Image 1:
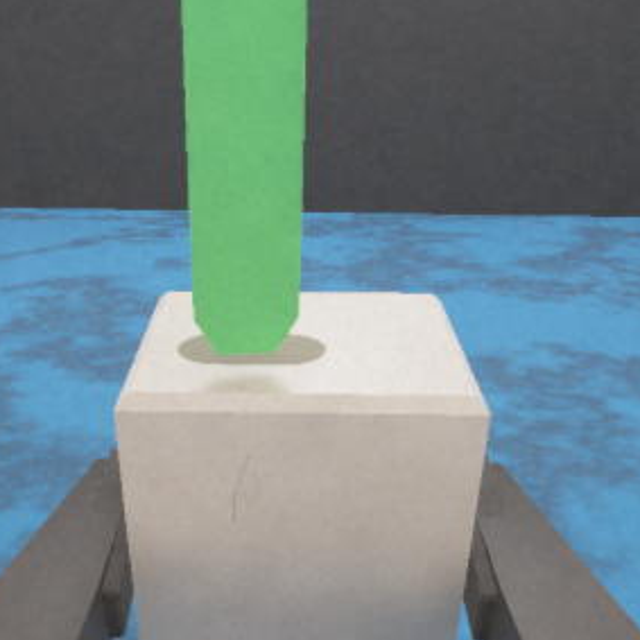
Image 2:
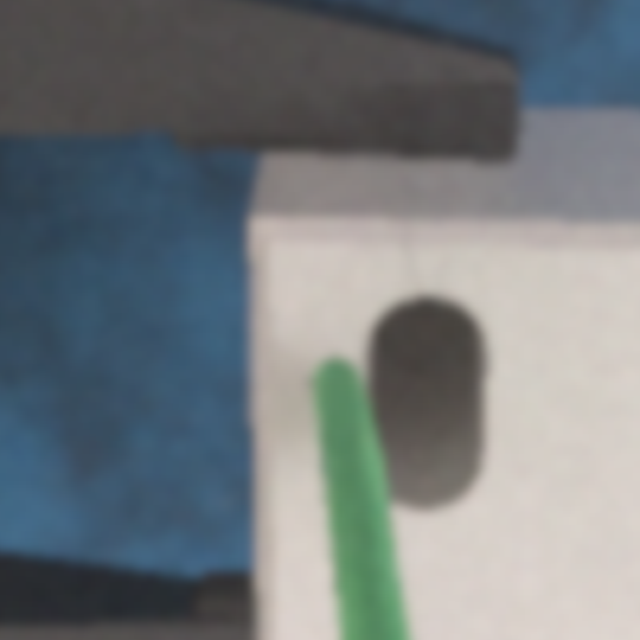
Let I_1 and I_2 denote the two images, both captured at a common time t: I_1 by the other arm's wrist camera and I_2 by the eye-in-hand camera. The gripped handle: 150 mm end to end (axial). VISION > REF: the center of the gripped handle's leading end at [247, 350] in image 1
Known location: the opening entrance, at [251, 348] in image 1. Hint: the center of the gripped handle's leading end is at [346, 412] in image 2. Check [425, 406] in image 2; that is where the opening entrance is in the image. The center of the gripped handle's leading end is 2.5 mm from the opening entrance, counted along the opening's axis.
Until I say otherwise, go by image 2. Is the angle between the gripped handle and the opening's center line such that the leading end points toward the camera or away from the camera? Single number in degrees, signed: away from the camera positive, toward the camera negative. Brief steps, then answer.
If it were straight, the gripped handle would be seen about 20° from end-on
It's seen about 20° from end-on
Its rear end leans 20 - 20 = 0°
Answer: 0
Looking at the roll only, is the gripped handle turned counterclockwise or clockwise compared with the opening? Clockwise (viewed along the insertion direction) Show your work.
Across its leading end, its midline runs from [331, 415] to [360, 408]
Matched to the opening, that would run from [331, 412] to [360, 411]
So it's rolled about 14° counterclockwise
Answer: counterclockwise
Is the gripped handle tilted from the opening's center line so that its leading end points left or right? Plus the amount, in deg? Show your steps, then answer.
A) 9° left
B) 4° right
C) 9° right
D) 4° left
Leading end at [346, 412]
30 mm back along its center line: [365, 555]
If it were straight, that would be at [336, 552]
The difference has a component of 29.6 px right
At about 13.18 px/mm, that's 29.6 / 13.18 = 2.2 mm
Its rear end leans asin(2.2 / 30) = 4° that way, so its leading end points left
Answer: D
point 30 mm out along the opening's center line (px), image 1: [248, 90]
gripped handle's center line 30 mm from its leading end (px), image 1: [245, 69]
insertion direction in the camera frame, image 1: [-0.01, 0.85, 0.53]
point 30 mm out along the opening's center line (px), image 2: [426, 544]
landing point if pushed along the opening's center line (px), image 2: [346, 401]
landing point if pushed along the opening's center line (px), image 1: [247, 370]
